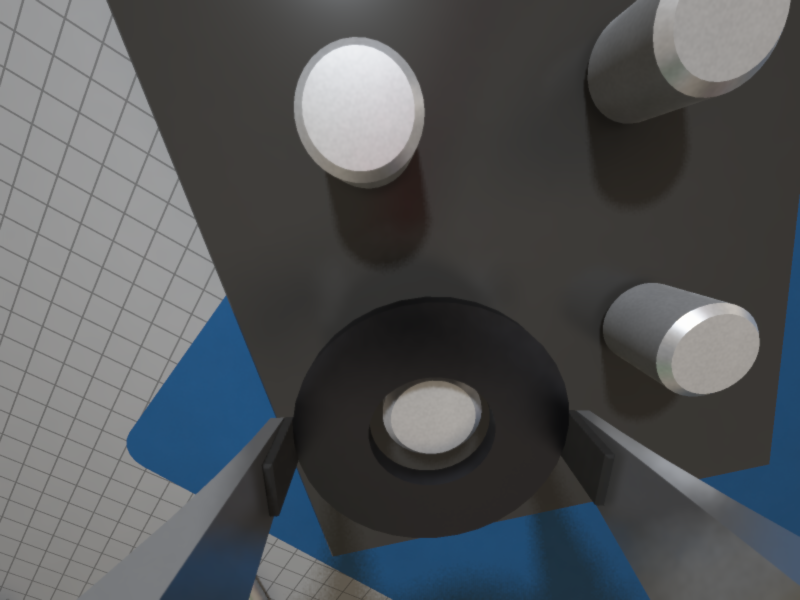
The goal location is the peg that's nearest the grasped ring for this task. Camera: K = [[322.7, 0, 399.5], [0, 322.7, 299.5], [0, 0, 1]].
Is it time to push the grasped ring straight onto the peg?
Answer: Yes. It's lined up and straight, so push it straight on.

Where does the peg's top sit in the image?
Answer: [433, 418]

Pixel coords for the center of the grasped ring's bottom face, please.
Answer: [429, 421]

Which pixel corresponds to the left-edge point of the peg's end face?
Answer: [391, 426]

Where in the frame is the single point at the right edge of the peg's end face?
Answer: [475, 410]

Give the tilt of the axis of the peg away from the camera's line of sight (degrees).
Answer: 37 degrees

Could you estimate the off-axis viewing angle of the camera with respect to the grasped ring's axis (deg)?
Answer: 37 degrees

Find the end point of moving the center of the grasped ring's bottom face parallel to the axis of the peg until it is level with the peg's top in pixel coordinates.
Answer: [429, 418]

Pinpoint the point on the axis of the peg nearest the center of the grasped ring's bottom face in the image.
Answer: [434, 421]
